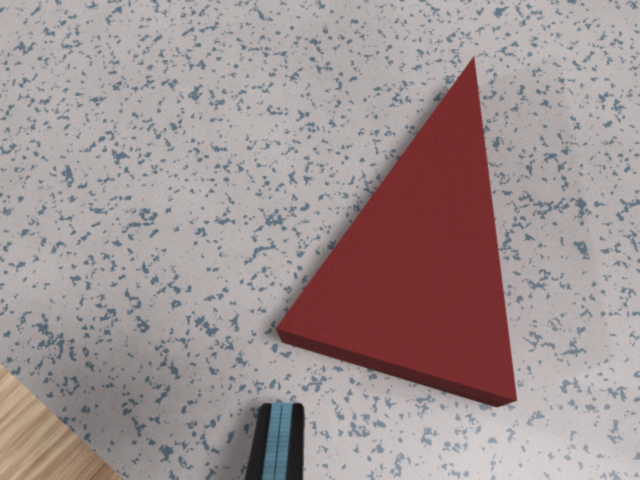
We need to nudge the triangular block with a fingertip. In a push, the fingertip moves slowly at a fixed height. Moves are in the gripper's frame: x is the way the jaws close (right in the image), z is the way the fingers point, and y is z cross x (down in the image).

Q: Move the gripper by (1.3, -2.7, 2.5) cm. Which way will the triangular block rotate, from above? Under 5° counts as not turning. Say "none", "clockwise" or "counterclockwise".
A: clockwise
